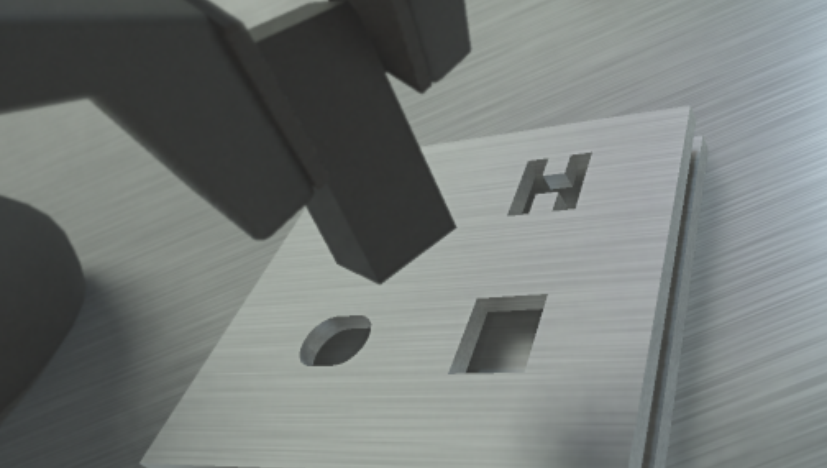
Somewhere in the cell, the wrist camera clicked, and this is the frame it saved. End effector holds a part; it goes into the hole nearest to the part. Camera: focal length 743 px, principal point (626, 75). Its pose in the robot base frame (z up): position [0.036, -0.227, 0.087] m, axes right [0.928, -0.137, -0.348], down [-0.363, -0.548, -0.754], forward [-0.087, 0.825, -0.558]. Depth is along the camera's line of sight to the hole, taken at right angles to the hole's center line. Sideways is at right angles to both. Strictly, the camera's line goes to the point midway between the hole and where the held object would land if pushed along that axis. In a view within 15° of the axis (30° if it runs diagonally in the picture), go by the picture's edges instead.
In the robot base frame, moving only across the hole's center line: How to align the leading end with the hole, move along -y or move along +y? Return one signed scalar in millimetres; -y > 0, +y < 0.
-4.1
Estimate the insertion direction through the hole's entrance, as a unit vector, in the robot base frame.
[0.00, 0.00, -1.00]
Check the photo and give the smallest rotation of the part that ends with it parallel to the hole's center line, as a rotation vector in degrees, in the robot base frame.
[14, -4, 0]
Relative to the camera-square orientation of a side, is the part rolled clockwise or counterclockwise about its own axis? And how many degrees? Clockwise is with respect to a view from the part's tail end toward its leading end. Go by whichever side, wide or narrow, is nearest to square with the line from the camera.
Counterclockwise, 19°
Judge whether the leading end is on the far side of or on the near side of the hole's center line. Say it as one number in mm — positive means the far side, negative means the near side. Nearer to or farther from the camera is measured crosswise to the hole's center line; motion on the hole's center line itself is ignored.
-3.1
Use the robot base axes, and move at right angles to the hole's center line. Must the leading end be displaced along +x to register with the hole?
Yes
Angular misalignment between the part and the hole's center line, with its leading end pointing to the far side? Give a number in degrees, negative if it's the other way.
-10
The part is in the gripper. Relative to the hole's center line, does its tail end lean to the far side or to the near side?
Far side
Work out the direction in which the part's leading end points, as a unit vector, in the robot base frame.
[-0.08, -0.24, -0.97]
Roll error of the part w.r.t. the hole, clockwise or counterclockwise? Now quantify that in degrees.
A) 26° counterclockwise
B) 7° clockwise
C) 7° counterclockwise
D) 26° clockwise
D
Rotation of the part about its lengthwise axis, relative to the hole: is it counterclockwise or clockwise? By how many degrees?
Clockwise, 26°
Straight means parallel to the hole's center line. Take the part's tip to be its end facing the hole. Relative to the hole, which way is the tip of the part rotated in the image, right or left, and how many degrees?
Left, 11 degrees
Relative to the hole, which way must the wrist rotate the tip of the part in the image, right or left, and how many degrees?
Right, 11 degrees
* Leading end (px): (396, 246)
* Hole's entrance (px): (499, 333)
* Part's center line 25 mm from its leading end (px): (296, 46)
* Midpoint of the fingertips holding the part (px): (340, 110)
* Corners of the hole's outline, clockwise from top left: (476, 298), (548, 293), (524, 372), (447, 374)
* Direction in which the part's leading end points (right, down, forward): [0.30, 0.89, 0.34]
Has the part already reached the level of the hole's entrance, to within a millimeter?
No
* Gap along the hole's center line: 24.2 mm
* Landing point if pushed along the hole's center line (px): (492, 361)
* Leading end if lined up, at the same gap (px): (407, 217)
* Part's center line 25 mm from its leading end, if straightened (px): (259, 80)
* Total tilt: 15°
